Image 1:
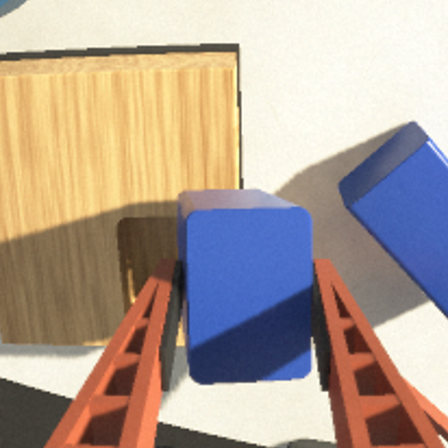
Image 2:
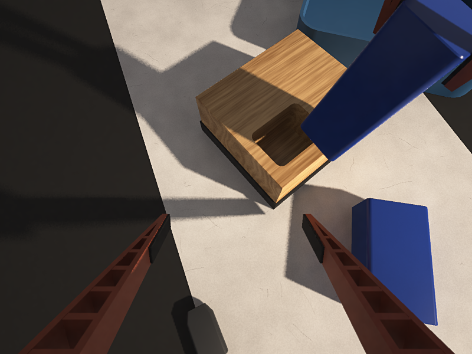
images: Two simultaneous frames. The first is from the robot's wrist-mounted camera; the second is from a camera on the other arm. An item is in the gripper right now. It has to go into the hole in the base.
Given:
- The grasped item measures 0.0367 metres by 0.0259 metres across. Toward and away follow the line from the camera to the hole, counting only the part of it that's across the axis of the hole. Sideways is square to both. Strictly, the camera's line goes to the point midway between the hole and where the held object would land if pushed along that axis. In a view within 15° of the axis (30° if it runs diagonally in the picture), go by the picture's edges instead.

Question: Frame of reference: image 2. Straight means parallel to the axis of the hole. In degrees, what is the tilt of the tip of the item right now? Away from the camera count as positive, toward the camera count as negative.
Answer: -12°
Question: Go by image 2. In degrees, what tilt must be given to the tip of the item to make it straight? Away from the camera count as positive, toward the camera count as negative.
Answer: +12°
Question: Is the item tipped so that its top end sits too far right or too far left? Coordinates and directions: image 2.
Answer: right
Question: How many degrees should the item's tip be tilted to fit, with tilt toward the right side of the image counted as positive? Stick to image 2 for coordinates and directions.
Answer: 13°
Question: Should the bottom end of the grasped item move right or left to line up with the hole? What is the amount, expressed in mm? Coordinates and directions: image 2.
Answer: left, 22.8 mm
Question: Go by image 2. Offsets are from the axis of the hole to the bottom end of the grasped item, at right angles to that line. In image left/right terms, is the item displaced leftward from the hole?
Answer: No
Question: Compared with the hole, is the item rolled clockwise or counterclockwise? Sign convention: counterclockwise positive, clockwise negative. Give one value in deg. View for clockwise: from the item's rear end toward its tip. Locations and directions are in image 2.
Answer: -1
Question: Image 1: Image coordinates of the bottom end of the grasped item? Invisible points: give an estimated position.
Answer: [222, 251]
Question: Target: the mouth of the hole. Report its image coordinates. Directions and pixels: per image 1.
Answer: [164, 274]
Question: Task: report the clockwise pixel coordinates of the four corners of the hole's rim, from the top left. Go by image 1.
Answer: [114, 217], [207, 215], [212, 326], [126, 327]
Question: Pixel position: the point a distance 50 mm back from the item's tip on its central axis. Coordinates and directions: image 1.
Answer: [242, 284]
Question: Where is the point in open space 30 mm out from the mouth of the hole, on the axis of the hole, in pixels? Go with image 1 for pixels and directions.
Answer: [154, 321]
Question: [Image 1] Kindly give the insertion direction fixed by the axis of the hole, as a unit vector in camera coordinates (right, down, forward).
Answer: [0.00, -0.31, 0.95]
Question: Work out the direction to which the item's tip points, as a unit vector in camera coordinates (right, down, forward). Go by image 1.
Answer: [-0.12, -0.03, 0.99]
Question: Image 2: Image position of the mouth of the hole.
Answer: [288, 133]
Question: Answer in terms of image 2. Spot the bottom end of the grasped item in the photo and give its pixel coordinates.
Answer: [334, 130]
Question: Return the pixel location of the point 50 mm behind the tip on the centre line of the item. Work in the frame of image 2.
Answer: [414, 55]
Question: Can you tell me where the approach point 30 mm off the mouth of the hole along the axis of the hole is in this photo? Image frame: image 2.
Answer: [299, 102]
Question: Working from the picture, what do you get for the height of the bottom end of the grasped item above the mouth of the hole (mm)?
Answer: 12.9 mm
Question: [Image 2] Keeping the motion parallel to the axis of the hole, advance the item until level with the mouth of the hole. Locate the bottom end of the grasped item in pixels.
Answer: [327, 142]
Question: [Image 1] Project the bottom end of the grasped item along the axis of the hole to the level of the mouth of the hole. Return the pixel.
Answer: [223, 234]
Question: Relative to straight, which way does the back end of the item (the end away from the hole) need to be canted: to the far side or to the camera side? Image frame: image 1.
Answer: Far side
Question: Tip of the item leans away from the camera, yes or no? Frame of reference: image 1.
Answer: Yes
